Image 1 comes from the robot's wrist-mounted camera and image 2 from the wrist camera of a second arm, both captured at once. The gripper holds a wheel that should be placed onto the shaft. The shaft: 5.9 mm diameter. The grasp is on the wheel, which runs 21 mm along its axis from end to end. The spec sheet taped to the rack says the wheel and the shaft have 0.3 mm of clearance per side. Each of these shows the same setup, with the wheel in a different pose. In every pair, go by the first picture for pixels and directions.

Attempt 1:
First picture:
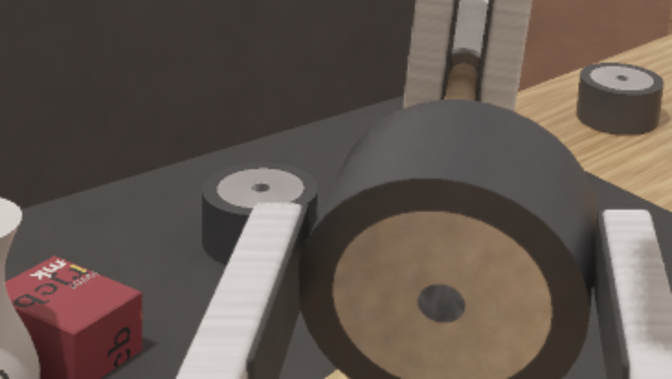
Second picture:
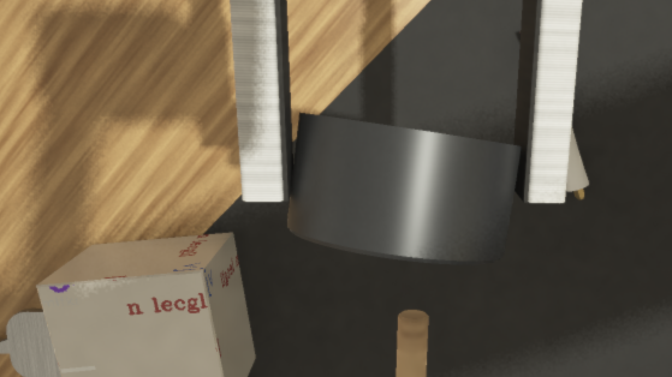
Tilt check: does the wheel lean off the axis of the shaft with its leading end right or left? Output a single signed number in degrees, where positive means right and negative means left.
6
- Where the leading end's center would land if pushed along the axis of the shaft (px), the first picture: (471, 167)

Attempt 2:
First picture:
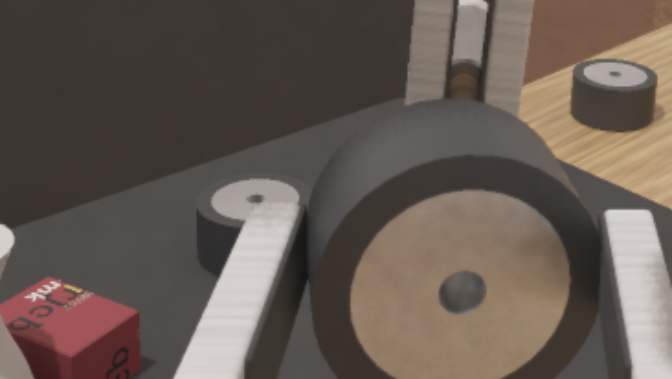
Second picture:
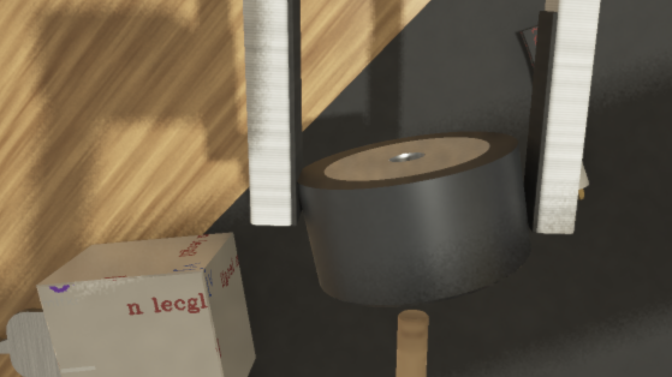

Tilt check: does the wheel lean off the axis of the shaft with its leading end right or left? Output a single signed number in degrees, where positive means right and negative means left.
-12
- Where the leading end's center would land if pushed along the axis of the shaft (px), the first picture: (442, 187)

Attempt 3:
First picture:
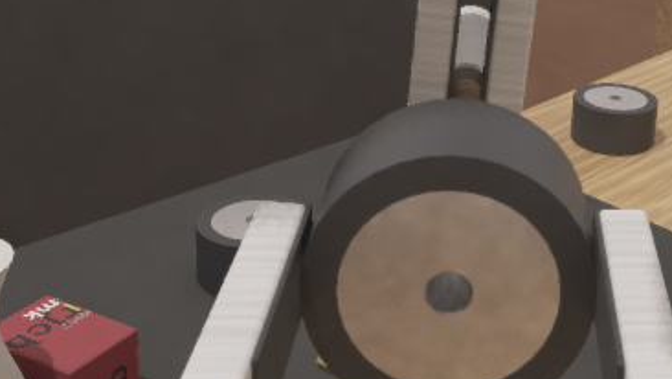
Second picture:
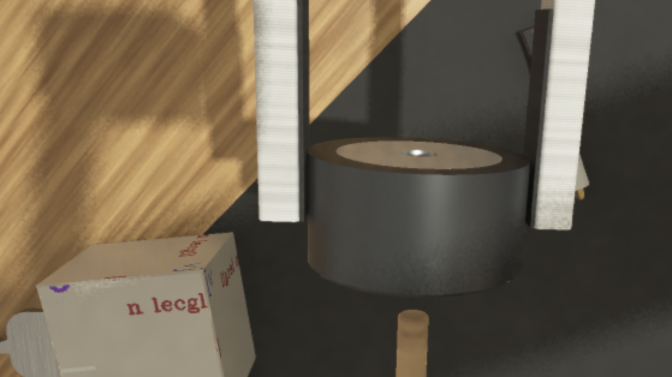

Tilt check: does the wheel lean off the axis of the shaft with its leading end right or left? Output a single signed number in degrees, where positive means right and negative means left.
0
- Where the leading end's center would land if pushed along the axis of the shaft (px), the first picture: (457, 189)
